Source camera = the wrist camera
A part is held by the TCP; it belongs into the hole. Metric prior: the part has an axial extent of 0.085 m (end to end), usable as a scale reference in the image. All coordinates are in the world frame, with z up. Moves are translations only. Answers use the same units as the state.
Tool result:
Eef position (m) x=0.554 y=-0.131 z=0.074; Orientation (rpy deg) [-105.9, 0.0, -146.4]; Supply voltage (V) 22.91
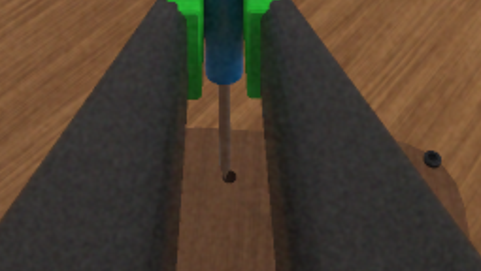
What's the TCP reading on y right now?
-0.131 m
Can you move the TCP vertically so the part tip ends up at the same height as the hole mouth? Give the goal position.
x=0.554 y=-0.131 z=0.070
